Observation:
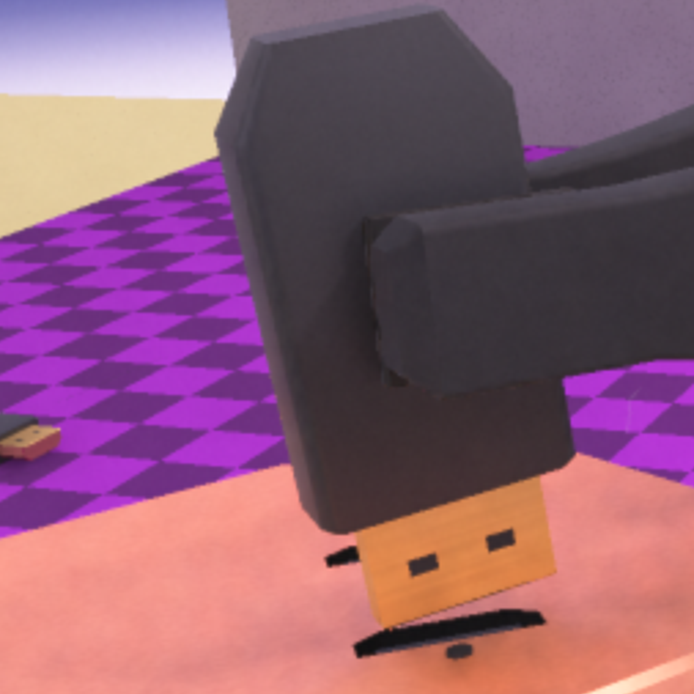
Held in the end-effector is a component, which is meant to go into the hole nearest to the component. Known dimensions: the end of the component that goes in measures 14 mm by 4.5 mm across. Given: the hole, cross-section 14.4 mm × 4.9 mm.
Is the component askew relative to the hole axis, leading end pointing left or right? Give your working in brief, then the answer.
Leading end at (462, 592)
30 mm back along its center line: (386, 217)
If it were straight, that would be at (415, 205)
The difference has a component of 29.6 px left
At about 14.18 px/mm, that's 29.6 / 14.18 = 2.1 mm
Its tail end leans asin(2.1 / 30) = 4° that way, so its leading end points right
Answer: right
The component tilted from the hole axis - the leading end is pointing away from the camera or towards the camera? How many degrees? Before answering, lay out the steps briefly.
If it were straight, the component would be seen about 70° from end-on
It's seen about 65° from end-on
Its tail end leans 70 - 65 = 5° towards the camera, so its leading end points away from the camera
Answer: away, 5°
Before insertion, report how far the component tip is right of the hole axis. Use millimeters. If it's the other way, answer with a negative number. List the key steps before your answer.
Leading end at (462, 592), hole at (448, 630)
Gap along the axis ≈ 2.3 mm
Pushed straight in, it lands at (466, 620)
Its miss has a component of 18.4 px right
Scale that way ≈ 13.26 px/mm
Offset = 18.4 / 13.26 = 1.4 mm
Answer: 1.4
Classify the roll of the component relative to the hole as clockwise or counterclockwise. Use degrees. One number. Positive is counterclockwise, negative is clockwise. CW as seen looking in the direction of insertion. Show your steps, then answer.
Across its leading end, its midline runs from (375, 621) to (546, 565)
Matched to the hole, that would run from (371, 615) to (551, 570)
So it's rolled about 9° counterclockwise
Answer: 9
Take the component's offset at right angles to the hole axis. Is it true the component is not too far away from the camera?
No
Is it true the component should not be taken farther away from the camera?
Yes
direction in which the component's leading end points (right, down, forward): [0.11, 0.92, 0.37]
